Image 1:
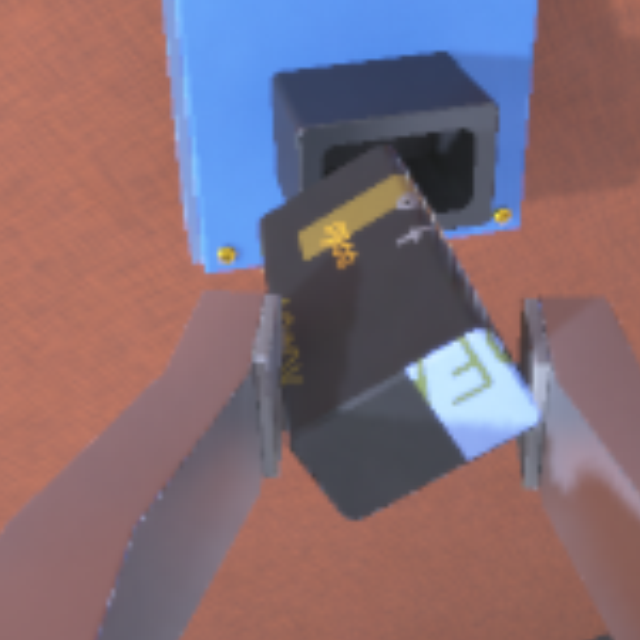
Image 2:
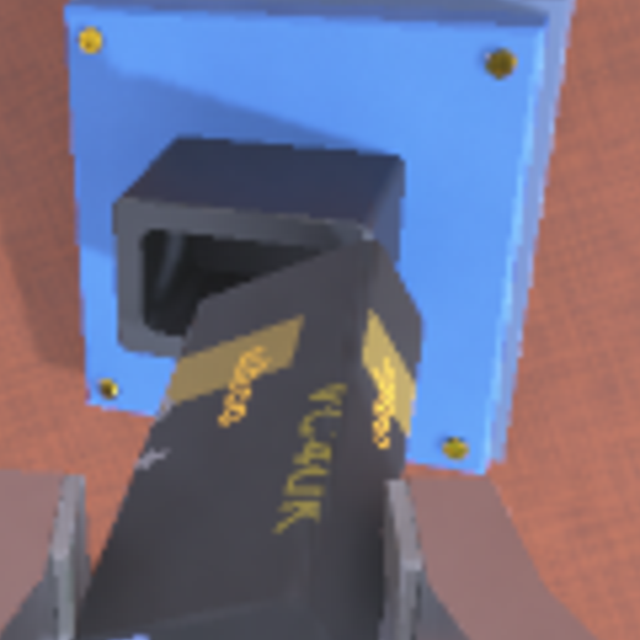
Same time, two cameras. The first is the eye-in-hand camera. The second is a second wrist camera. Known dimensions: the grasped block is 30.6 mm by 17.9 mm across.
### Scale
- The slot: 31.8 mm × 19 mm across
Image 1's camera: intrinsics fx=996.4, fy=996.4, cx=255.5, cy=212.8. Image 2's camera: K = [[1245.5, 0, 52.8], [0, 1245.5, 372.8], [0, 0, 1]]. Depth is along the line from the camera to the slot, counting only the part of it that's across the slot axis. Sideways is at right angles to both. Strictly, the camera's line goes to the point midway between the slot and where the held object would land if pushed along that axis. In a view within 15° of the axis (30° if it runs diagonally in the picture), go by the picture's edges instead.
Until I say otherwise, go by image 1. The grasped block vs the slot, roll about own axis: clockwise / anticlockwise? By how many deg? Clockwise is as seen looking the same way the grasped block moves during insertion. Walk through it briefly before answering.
Across its leading end, its midline runs from (279, 252) to (406, 176)
Matched to the slot, that would run from (267, 221) to (415, 208)
So it's rolled about 28° anticlockwise
Final answer: Anticlockwise, 28°

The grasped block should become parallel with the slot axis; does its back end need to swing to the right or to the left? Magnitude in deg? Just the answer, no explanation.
Right, 3°

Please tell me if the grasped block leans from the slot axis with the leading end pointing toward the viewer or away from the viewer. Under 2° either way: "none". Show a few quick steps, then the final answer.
If it were straight, the grasped block would be seen about 33° from end-on
It's seen about 25° from end-on
Its back end leans 33 - 25 = 8° toward the viewer, so its leading end points away from the viewer
Final answer: Away

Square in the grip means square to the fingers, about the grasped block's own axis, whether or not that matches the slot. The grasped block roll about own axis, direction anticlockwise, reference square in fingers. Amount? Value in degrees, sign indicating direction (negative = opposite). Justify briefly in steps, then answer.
Across its leading end, its midline runs from (279, 252) to (406, 176)
Square in the fingers, that would run from (267, 220) to (415, 209)
So it's rolled about 30° anticlockwise
Final answer: 30
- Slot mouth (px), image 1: (399, 179)
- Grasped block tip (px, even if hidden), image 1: (342, 215)
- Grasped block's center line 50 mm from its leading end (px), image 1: (387, 348)
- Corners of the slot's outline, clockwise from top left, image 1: (321, 147), (476, 126), (472, 208), (324, 229)
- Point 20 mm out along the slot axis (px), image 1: (430, 228)
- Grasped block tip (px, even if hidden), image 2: (309, 314)
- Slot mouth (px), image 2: (234, 293)
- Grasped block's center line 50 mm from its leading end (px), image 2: (246, 544)
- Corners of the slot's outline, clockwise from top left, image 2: (139, 227), (336, 250), (330, 359), (142, 331)
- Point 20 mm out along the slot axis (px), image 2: (194, 352)
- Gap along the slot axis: 7.5 mm
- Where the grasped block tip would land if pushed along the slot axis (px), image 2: (321, 293)
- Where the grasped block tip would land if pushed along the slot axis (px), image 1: (333, 197)

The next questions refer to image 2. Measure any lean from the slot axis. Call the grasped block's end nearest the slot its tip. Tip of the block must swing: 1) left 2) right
2
